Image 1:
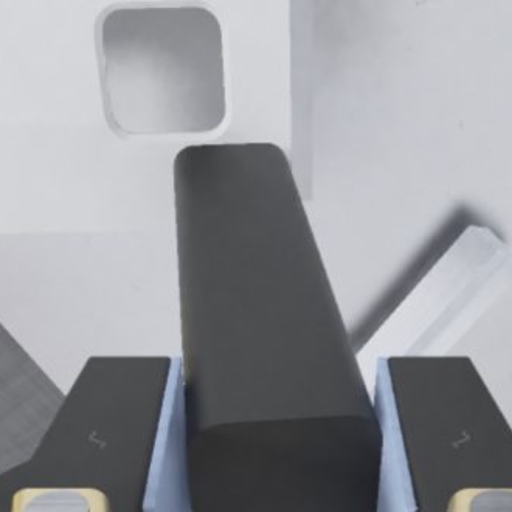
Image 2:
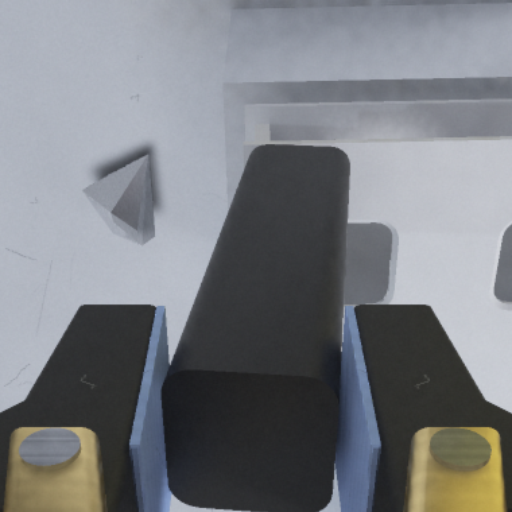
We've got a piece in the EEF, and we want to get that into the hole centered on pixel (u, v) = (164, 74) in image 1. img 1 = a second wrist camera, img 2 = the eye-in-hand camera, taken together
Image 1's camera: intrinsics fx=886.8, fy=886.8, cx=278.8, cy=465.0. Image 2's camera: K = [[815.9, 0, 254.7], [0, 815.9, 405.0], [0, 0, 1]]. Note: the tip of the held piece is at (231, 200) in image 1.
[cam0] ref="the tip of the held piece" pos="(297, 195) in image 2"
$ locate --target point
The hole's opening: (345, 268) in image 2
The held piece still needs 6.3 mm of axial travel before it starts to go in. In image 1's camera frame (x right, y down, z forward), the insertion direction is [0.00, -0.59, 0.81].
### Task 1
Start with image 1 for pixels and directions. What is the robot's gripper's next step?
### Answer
Tilt the piece's tail end 7° left, pivoting on its leading end. Move the piece 14.7 mm left and 13.5 mm toward the camera. Then guide it straight in.
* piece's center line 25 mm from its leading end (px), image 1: (244, 269)
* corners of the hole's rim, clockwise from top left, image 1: (97, 10), (219, 7), (226, 134), (113, 136)
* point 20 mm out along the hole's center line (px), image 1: (148, 109)
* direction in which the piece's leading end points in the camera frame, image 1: [-0.11, -0.61, 0.78]
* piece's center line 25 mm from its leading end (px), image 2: (286, 253)
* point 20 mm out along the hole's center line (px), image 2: (355, 320)
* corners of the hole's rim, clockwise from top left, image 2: (299, 225), (395, 224), (387, 308), (298, 309)
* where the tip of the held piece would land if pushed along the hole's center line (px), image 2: (296, 182)
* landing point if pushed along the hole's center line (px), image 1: (233, 187)
